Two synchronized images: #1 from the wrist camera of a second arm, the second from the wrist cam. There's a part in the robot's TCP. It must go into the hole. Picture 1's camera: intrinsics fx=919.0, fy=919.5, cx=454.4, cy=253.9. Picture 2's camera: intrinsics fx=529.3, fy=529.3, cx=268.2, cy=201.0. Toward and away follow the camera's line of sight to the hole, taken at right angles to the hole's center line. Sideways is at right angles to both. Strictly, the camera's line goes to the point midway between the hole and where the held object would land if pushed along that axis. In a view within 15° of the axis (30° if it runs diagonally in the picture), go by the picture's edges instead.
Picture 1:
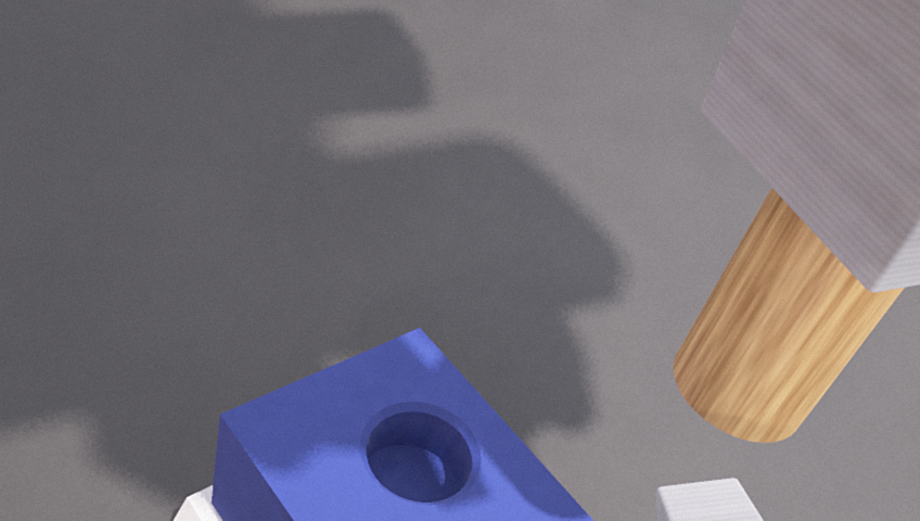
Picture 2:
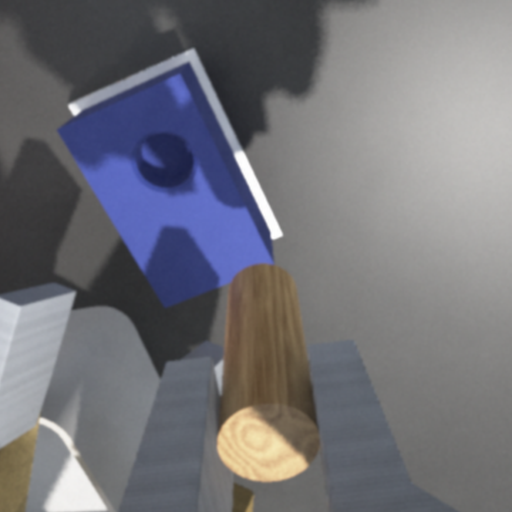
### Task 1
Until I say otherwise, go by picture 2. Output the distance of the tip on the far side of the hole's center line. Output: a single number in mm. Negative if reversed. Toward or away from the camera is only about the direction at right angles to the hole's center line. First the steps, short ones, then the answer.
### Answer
Picture 2: tip at [262, 293], hole at [164, 162]
Picture 1: tip at [737, 387], hole at [421, 450]
Let g be the gap along the axis, d the offset away from picture 2's camera, and s the offset to the right in picture 2
s ≈ 28.8 mm
In picture 2 it looks 17.2 mm out along the axis: 0.35 g + 0.9 d - 0.26 s = 17.2
In picture 1 it looks 18.4 mm out along the axis: 0.61 g - 0.75 d + 0.25 s = 18.4
Solving: g = 35.2 mm, d = 13.7 mm
So: 13.7
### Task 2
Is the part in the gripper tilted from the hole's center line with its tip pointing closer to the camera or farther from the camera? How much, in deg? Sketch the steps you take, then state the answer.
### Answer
Tip at [262, 293]
30 mm back along its center line: [266, 388]
If it were straight, that would be at [266, 390]
The difference has a component of 1.6 px closer to the camera
At about 4.7 px/mm, that's 1.6 / 4.7 = 0.3 mm
Its rear end leans asin(0.3 / 30) = 1° that way, so its tip points farther from the camera
So: Farther, 1 degree
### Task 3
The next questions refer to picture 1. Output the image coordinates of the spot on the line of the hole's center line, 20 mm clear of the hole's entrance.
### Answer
[452, 359]
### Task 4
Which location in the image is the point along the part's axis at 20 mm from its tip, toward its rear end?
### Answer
[822, 258]
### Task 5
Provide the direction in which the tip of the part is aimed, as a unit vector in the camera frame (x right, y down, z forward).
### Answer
[-0.23, 0.73, 0.64]
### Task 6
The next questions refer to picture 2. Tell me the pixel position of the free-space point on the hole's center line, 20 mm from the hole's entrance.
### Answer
[151, 189]
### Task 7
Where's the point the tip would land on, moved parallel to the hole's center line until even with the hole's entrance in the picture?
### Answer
[260, 225]
